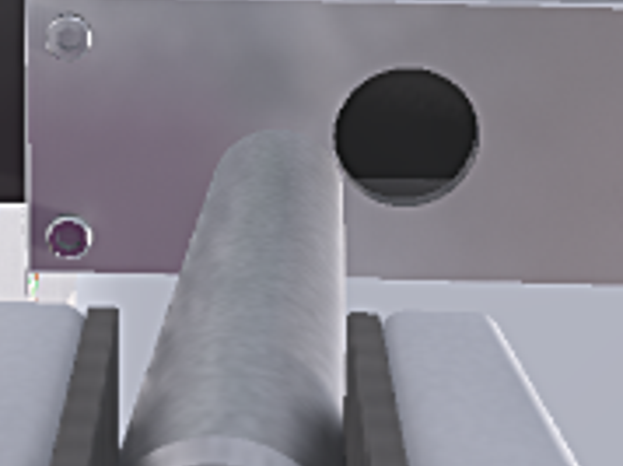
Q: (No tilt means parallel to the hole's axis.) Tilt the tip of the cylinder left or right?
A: Left
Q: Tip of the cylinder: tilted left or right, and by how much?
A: Right by 2°
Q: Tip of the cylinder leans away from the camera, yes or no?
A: Yes
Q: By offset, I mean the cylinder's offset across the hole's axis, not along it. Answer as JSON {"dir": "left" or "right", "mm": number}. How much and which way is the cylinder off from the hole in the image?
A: {"dir": "left", "mm": 15.9}
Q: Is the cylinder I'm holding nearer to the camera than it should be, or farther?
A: It's nearer than it should be.
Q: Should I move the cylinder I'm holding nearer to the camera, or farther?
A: I should move it farther.
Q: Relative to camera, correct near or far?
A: Far
